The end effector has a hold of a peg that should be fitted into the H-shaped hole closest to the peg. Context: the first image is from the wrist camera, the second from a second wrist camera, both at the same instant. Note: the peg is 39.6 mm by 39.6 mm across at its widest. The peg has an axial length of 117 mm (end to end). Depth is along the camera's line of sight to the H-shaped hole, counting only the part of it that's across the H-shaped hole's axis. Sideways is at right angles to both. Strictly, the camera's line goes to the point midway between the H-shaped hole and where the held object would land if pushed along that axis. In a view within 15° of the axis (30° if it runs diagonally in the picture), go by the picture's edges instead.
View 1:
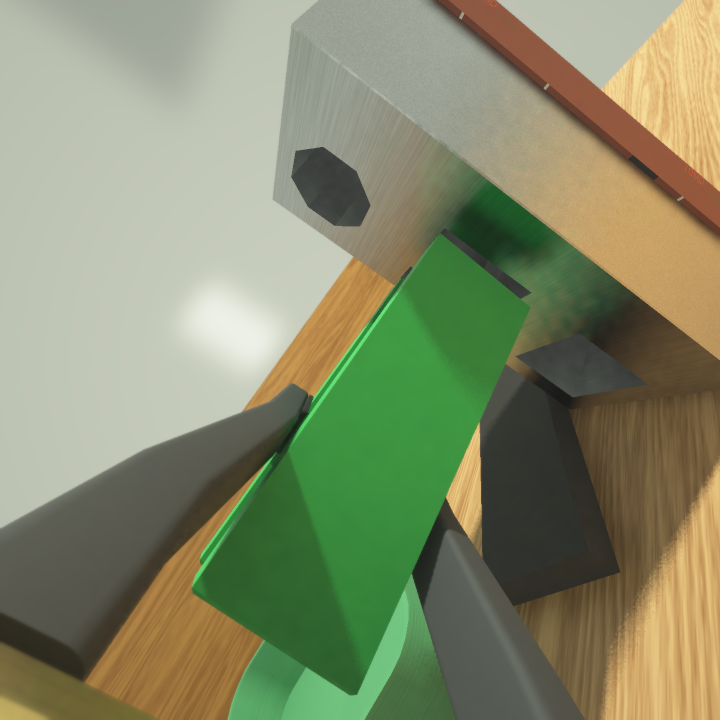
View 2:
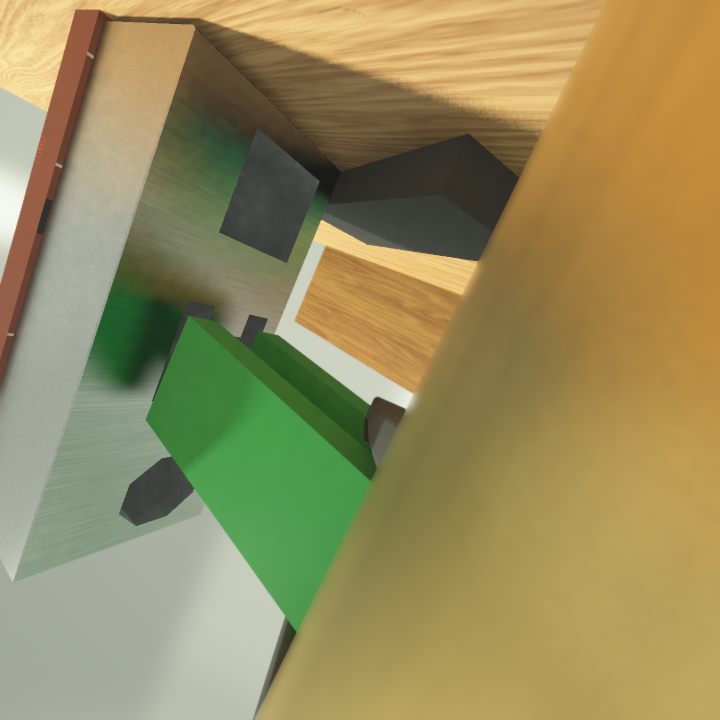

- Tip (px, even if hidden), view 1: (453, 296)
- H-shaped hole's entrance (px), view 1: (458, 284)
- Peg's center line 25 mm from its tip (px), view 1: (425, 343)
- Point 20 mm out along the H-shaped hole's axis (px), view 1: (439, 321)
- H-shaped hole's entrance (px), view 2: (215, 356)
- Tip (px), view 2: (217, 372)
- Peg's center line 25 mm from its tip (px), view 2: (254, 409)
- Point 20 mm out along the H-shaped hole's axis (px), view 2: (247, 378)
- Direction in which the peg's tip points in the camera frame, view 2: [-0.71, -0.49, 0.51]
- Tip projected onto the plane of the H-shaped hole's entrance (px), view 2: (198, 358)
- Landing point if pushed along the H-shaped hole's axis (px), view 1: (465, 274)
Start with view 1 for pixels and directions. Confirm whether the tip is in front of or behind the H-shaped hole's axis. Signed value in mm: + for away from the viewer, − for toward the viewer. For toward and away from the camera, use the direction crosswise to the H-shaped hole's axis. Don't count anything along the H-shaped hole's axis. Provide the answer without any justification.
-7
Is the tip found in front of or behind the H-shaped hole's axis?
In front
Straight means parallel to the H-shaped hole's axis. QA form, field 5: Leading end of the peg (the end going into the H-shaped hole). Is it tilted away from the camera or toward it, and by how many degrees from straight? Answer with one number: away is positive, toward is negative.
6°
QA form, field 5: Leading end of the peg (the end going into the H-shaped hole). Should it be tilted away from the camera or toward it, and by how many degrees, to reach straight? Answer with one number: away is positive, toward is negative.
-6°
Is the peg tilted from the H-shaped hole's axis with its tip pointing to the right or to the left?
Right
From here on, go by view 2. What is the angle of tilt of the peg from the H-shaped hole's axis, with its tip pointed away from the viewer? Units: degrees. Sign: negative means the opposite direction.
+3
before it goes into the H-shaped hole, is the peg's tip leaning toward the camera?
no
